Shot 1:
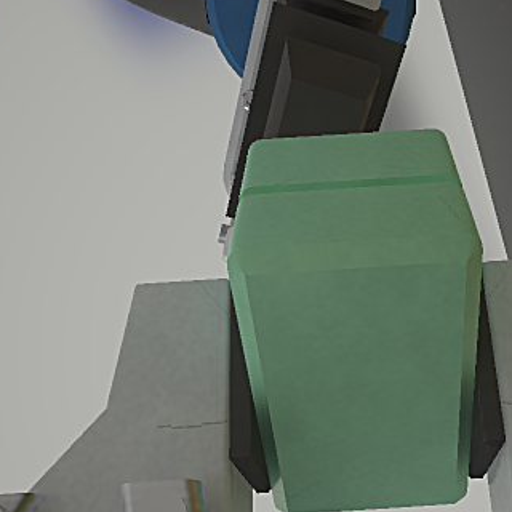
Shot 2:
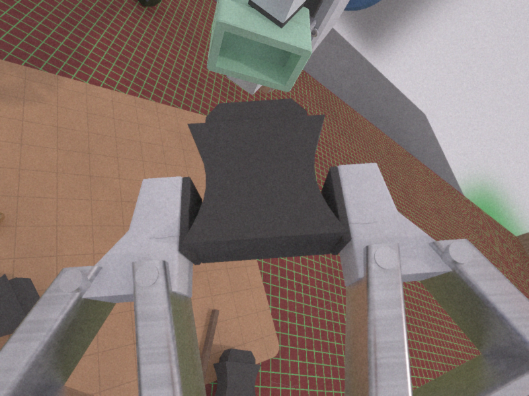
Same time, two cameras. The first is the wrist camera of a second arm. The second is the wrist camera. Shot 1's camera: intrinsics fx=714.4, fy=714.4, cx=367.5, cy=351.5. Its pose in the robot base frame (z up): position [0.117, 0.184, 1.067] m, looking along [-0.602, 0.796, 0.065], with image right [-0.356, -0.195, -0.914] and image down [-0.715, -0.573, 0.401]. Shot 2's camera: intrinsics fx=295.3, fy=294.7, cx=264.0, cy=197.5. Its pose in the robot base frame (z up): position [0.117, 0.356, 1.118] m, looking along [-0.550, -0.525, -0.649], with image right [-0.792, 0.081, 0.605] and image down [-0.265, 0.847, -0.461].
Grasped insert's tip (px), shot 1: [310, 157]
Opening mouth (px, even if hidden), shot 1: [355, 268]
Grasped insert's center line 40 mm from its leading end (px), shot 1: [311, 88]
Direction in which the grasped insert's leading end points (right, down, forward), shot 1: [0.06, 0.56, -0.82]
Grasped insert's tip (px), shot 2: [256, 113]
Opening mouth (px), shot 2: [257, 61]
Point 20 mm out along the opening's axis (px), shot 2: [256, 104]
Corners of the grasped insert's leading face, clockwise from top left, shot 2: [218, 103], [291, 98], [289, 122], [224, 127]
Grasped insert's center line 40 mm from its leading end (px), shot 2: [265, 243]
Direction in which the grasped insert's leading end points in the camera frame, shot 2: [-0.07, -0.91, 0.40]
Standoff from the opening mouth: 28.9 mm
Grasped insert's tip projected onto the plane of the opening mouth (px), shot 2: [258, 46]
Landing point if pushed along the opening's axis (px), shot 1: [306, 259]
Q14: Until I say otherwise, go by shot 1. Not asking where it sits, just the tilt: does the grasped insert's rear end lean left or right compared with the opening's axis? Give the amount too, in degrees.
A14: Left, 1°
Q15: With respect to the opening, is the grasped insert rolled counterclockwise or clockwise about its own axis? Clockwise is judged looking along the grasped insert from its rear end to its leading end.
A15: Counterclockwise
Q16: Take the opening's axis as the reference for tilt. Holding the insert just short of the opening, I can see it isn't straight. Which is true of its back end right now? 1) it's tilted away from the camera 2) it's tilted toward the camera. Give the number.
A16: 1
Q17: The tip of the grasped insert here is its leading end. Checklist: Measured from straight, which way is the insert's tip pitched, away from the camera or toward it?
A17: The tip is pitched 5° toward the camera.
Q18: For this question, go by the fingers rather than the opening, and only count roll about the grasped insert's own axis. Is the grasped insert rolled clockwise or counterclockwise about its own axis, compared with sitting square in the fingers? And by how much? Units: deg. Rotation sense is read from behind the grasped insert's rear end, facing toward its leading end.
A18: 0°
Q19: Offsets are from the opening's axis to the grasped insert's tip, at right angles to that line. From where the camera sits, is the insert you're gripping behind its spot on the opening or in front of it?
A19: In front
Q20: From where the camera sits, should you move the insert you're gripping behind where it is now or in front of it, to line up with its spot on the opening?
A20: Behind
